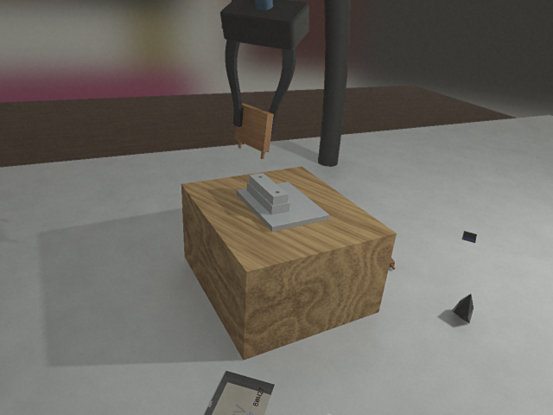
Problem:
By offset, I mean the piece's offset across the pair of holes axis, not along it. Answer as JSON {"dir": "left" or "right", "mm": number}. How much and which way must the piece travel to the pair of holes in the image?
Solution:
{"dir": "right", "mm": 23.4}
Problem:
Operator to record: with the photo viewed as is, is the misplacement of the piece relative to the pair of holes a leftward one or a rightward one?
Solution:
Leftward
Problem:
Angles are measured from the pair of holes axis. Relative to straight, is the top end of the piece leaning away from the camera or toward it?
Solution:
It leans 4.0 degrees away from the camera.
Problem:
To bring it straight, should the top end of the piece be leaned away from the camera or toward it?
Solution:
Lean it 4.0 degrees toward the camera.
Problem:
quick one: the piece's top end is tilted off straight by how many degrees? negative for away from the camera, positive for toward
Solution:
-4.0°
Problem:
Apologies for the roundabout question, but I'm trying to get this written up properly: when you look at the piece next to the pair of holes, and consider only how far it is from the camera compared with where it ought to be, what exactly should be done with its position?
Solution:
Move it closer to the camera
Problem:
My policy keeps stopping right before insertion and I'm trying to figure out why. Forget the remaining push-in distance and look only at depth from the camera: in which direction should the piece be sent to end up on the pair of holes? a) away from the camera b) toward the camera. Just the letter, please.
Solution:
b
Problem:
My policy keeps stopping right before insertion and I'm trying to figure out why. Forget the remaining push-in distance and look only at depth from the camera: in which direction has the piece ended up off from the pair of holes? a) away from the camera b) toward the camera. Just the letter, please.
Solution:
a
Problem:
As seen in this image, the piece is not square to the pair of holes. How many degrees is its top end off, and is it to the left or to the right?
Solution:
3.5 degrees, to the right
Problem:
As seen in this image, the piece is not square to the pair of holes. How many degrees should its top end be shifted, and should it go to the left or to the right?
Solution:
3.5 degrees, to the left
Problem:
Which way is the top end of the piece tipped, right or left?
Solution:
It's tipped right.
